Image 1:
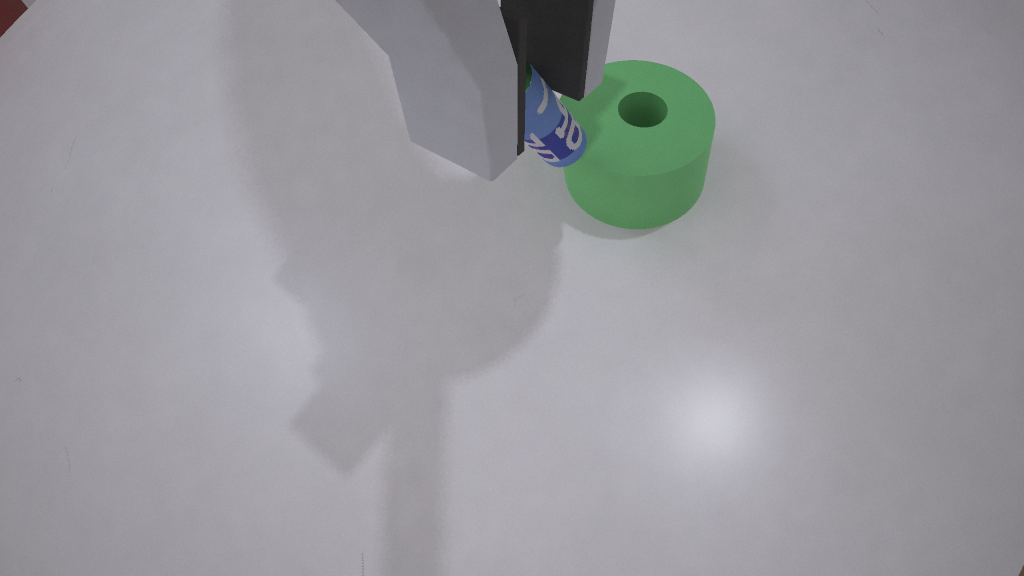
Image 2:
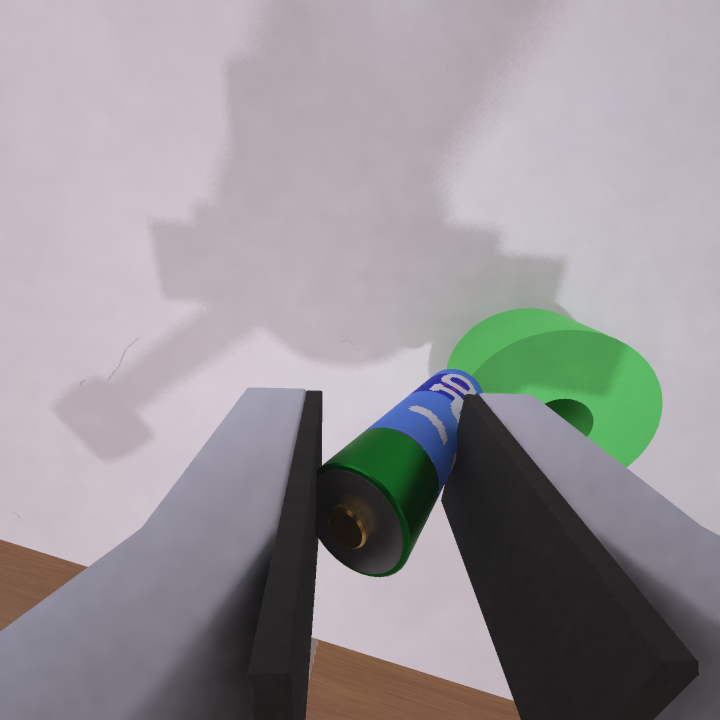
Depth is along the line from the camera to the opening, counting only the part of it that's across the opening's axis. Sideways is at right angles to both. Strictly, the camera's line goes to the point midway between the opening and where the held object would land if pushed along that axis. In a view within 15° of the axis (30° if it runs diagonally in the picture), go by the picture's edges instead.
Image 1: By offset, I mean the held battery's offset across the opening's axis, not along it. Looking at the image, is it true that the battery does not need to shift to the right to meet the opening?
No

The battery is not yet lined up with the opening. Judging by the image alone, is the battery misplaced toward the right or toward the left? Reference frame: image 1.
Toward the left

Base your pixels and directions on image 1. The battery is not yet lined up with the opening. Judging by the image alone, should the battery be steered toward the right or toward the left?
Toward the right

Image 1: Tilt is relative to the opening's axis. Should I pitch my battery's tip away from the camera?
No.

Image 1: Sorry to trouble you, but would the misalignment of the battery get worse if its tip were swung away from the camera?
Yes

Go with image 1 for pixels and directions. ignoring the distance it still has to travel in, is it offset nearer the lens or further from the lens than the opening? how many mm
nearer the lens, 22.0 mm

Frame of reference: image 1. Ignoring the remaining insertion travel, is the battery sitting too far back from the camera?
No.

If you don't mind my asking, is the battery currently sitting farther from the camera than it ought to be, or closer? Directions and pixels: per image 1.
closer

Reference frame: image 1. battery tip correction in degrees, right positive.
-15

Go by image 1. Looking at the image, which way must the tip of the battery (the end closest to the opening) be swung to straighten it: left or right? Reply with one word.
left
